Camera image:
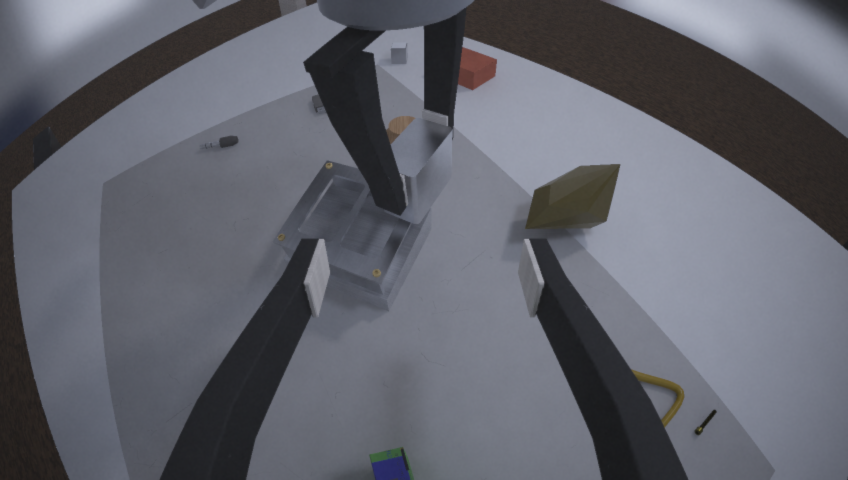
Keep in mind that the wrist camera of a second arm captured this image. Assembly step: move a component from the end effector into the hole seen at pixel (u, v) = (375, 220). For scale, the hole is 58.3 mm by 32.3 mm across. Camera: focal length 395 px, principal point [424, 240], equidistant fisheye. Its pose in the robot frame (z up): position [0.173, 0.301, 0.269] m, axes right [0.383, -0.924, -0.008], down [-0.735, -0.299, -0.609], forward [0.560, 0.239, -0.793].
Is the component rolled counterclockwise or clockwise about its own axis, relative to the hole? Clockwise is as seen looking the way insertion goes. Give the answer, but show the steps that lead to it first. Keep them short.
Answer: Across its leading end, its midline runs from [401, 185] to [436, 198]
Matched to the hole, that would run from [400, 187] to [437, 197]
So it's rolled about 6° clockwise
=> clockwise
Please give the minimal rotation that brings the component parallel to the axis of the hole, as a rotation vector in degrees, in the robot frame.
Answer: [1, -5, 0]
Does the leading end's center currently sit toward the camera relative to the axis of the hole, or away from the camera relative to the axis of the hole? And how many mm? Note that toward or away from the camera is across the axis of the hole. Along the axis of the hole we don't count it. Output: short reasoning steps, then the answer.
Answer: Leading end at [418, 192], hole at [375, 220]
Gap along the axis ≈ 2.9 mm
Pushed straight in, it lands at [418, 194]
Its miss has a component of 16.8 px away from the camera
Scale that way ≈ 1.08 px/mm
Offset = 16.8 / 1.08 = 15.6 mm
=> away, 15.6 mm
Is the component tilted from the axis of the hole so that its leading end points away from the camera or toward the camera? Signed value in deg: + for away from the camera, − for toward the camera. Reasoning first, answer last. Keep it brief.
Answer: If it were straight, the component would be seen about 38° from end-on
It's seen about 43° from end-on
Its rear end leans 43 - 38 = 5° away from the camera, so its leading end points toward the camera
=> -5
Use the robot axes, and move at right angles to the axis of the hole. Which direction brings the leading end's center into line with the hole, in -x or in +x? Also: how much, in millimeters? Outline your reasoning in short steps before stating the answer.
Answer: Move right ≈ -35.7 mm, along [0.54, -0.84, 0.07]
Move away from the camera ≈ -15.6 mm, along [0.83, 0.55, 0.10]
x: -35.7 × 0.54 + -15.6 × 0.83 = -32.2 mm
=> -x, 32.2 mm
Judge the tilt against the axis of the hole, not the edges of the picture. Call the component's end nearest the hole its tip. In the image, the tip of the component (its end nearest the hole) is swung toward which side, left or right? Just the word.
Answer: left
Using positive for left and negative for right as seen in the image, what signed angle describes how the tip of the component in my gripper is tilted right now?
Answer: 2°
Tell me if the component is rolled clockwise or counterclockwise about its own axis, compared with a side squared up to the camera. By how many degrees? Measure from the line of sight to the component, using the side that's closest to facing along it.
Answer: clockwise, 32°
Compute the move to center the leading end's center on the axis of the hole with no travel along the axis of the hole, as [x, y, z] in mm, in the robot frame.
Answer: [-32.3, 21.3, -4.0]
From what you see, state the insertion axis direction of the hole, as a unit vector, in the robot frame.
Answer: [0.12, 0.00, -0.99]
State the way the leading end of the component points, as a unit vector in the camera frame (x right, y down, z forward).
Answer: [0.04, 0.59, 0.81]
